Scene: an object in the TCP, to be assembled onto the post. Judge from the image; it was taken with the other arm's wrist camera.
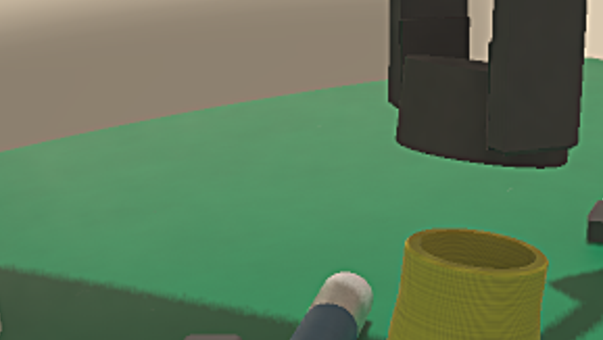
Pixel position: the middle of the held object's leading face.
(481, 150)
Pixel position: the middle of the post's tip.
(477, 248)
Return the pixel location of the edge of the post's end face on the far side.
(479, 230)
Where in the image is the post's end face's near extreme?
(474, 270)
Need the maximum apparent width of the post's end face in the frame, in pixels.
139
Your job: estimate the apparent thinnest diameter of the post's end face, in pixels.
40
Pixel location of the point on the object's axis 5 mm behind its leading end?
(483, 133)
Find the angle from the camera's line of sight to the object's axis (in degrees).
81.6
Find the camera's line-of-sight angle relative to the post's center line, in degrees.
73.3
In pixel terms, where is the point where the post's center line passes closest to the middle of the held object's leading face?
(491, 151)
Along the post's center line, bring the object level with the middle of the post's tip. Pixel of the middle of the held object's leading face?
(467, 248)
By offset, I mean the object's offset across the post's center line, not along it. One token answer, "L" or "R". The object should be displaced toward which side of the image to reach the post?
R
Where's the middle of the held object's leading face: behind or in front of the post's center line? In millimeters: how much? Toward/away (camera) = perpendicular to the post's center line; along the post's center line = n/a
1.1 mm in front
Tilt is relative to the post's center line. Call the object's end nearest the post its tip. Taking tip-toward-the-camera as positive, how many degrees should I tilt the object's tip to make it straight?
-2.5 degrees
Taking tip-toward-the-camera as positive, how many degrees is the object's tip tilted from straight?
2.5 degrees
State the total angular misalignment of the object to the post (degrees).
2.5
